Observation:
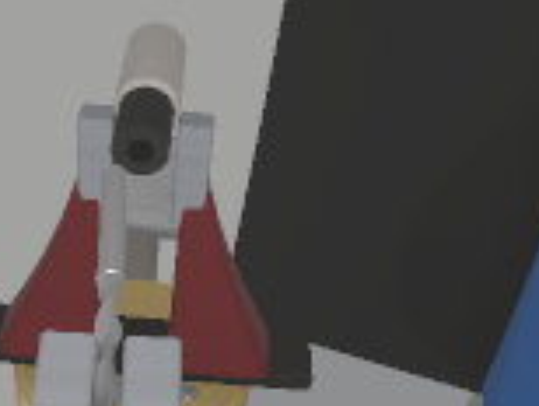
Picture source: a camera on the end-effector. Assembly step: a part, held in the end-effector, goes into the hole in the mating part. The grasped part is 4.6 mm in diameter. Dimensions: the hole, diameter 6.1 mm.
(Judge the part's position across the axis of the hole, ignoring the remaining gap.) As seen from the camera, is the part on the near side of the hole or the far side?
near
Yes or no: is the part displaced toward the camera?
Yes
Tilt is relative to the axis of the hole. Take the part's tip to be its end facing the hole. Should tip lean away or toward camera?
away
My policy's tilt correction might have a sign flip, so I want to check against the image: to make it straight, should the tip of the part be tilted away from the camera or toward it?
The tip should be tilted away from the camera.
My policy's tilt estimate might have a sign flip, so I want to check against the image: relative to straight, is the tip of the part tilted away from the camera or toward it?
The tip is tilted toward the camera.
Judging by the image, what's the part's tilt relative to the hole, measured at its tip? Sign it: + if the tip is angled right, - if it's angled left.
-5°
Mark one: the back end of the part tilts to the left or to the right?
right
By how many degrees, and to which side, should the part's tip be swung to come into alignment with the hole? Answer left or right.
5 degrees, right
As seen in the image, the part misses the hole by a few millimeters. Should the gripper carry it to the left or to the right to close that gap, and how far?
To the right, 4 mm
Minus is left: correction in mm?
4 mm
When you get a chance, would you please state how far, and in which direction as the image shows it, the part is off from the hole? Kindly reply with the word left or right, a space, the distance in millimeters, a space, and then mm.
left 4 mm
